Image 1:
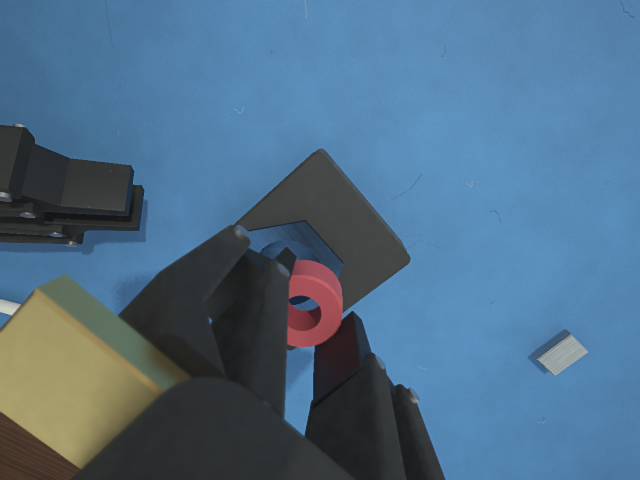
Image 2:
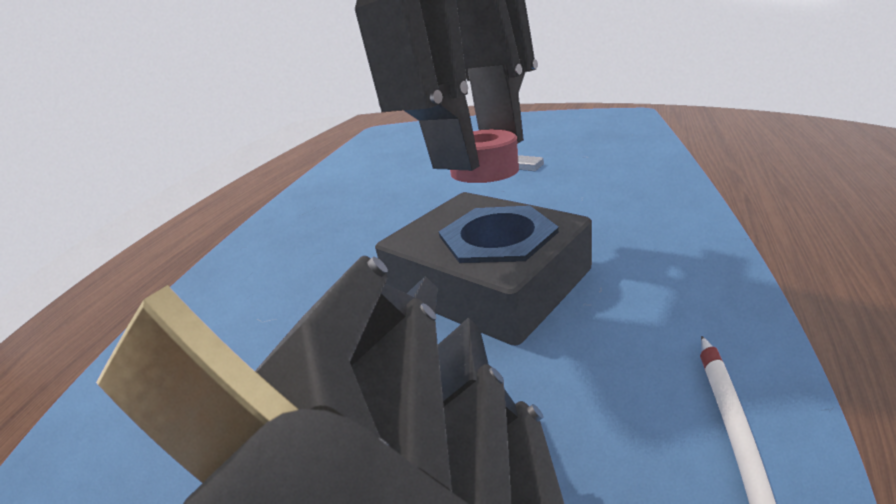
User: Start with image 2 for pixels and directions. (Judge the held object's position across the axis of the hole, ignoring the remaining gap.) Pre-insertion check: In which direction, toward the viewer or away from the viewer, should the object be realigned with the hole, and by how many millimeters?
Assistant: Toward the viewer, 10.1 mm

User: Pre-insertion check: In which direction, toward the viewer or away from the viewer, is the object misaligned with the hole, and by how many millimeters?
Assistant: Away from the viewer, 10.1 mm

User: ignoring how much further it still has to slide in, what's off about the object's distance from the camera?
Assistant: it's too far

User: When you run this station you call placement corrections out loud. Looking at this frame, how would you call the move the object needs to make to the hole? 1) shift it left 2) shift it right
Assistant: 2

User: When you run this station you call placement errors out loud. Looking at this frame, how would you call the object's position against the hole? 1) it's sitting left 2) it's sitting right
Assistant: 1

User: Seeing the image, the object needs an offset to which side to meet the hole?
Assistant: The right

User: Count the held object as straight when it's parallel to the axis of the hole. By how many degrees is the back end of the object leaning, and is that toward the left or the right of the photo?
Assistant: 2°, toward the right.
